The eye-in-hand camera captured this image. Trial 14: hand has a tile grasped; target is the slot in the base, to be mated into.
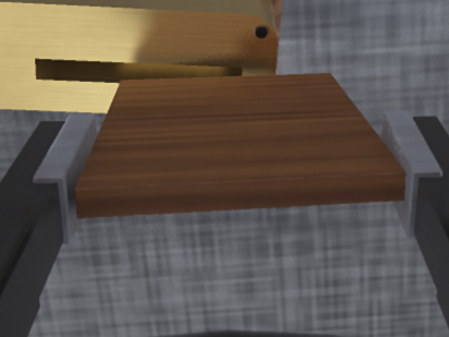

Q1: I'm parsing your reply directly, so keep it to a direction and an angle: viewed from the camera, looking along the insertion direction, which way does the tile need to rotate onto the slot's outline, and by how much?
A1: clockwise 3°
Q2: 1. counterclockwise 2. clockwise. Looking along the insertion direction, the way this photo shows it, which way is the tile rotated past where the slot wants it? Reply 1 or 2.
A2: 1
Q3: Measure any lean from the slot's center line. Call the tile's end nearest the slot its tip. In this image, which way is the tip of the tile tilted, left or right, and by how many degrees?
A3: Left, 2 degrees
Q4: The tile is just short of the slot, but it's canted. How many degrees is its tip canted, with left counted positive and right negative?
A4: +2°
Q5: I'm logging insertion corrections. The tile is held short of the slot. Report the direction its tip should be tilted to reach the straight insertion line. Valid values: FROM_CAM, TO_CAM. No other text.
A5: TO_CAM
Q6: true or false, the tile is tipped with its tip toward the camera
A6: false
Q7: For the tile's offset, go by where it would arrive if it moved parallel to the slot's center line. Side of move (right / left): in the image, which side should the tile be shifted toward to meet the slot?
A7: Left
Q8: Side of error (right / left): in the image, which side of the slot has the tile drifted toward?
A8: Right
